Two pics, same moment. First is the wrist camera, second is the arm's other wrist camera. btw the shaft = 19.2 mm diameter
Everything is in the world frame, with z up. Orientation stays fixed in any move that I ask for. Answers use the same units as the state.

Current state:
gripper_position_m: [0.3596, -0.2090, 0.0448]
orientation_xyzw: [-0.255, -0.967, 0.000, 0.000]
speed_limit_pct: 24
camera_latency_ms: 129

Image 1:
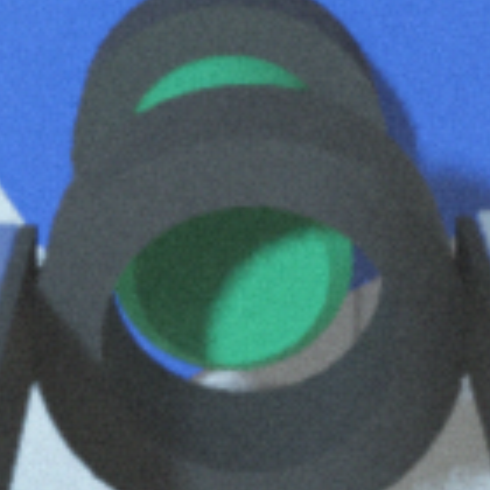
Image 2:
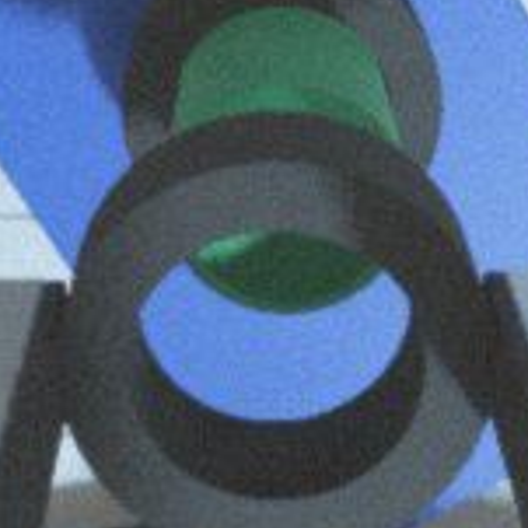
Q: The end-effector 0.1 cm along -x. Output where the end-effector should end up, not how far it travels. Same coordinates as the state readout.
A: [0.3586, -0.2090, 0.0448]
